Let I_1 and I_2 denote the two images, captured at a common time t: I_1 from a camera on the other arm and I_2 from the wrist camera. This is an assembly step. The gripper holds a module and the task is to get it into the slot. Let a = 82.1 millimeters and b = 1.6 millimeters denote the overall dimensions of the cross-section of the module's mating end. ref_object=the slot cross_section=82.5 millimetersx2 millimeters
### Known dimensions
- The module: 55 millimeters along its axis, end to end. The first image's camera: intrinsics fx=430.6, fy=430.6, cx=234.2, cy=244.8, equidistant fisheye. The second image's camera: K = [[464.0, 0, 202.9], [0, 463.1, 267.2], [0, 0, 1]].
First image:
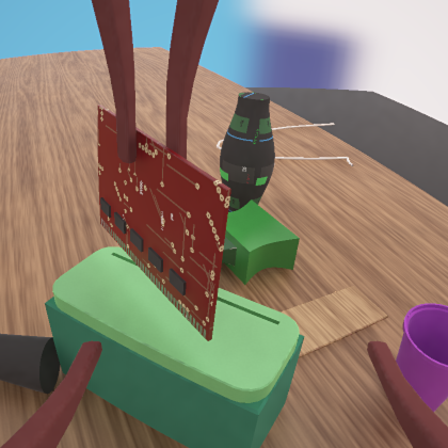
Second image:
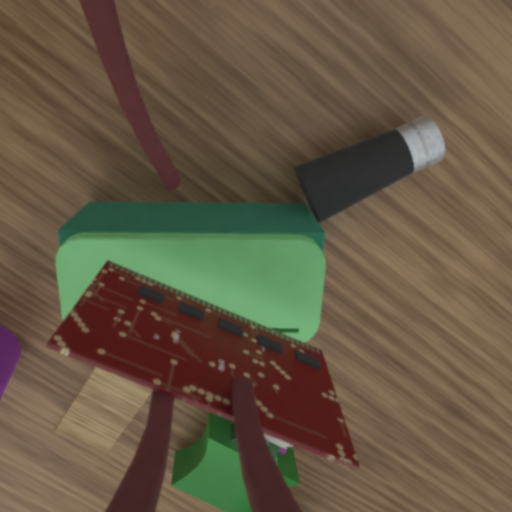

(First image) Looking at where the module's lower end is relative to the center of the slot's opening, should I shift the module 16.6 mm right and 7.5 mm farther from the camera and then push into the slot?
Not yet. Roll the module 23° counterclockwise, as seen from its rear end. Then make that move, and push it straight in.

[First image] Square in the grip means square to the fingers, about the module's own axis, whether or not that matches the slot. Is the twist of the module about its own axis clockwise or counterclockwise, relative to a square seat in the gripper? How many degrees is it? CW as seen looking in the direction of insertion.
23° clockwise
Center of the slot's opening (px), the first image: (187, 285)
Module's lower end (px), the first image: (146, 273)
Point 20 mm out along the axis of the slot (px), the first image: (189, 245)
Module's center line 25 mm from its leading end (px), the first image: (146, 216)
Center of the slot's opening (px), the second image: (191, 329)
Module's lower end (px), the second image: (216, 307)
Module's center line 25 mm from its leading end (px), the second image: (213, 344)
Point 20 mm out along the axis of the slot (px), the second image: (188, 357)
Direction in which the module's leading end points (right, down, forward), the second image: [0.06, -0.37, 0.93]
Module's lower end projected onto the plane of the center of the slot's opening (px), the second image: (216, 292)
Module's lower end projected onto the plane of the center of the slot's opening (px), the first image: (147, 297)

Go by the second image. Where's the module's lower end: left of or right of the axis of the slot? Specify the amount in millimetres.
8.5 mm right

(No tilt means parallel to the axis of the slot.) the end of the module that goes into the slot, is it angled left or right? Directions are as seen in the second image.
right

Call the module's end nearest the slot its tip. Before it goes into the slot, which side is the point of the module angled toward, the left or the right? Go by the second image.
It's angled toward the right.
